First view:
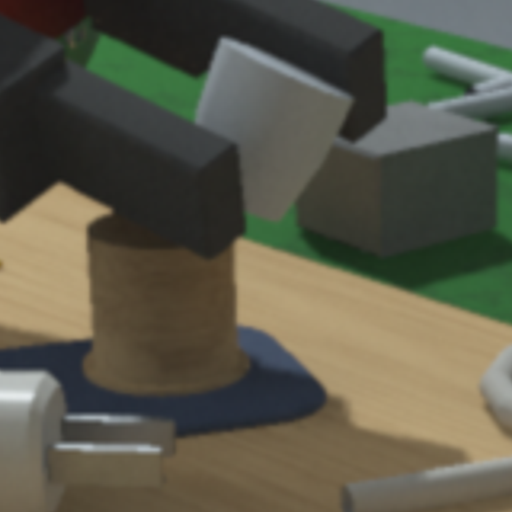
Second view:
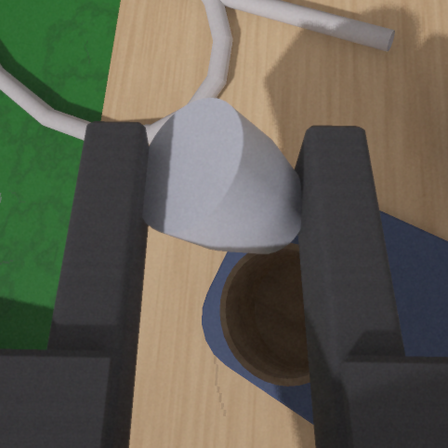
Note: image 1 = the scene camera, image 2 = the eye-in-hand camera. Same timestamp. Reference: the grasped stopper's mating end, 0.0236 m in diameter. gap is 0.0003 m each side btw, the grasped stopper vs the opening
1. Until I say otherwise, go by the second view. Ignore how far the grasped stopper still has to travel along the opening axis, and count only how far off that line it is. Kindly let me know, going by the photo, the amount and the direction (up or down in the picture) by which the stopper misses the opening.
Up, 18.7 mm
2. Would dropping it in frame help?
Yes
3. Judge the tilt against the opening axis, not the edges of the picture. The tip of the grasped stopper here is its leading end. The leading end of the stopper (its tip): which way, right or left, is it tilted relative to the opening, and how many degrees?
Right, 23°
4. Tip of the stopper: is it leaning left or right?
Right.
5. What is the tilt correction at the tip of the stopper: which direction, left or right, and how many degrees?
Left, 23°
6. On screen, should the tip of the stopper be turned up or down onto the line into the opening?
up
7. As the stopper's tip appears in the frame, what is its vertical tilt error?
Tip tilted down
